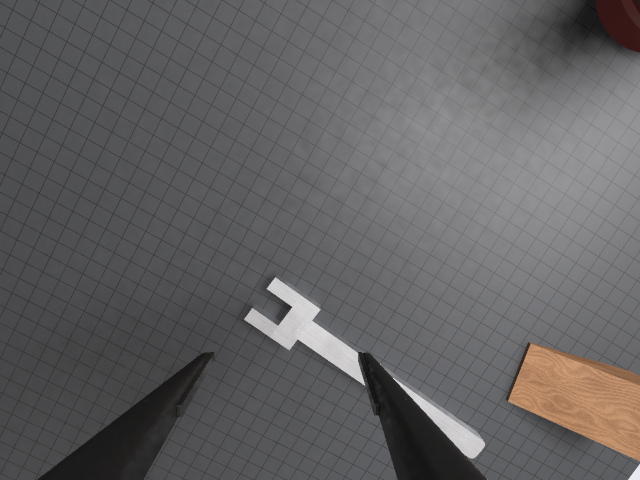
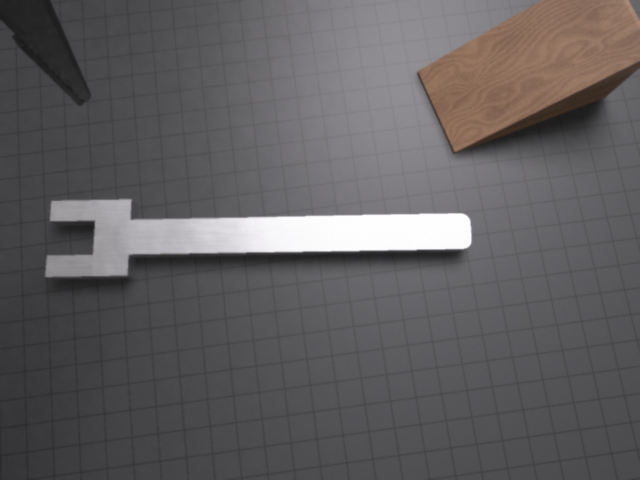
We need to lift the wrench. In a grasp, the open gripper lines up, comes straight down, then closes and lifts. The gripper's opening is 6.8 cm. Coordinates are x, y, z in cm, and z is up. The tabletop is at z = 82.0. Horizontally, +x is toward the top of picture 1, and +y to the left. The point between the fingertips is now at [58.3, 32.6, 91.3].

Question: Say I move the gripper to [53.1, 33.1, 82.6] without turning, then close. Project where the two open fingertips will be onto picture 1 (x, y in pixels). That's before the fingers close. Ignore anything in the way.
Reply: [244, 365] and [333, 364]

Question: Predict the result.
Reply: A finger hits the wrench on the way in.

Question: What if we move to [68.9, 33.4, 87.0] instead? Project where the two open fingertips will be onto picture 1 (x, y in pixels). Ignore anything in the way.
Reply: [214, 141] and [334, 144]

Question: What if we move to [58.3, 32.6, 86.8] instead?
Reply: [236, 320] and [346, 320]

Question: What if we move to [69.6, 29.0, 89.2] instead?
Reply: [289, 119] and [424, 122]

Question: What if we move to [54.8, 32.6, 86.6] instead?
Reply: [239, 371] and [345, 371]
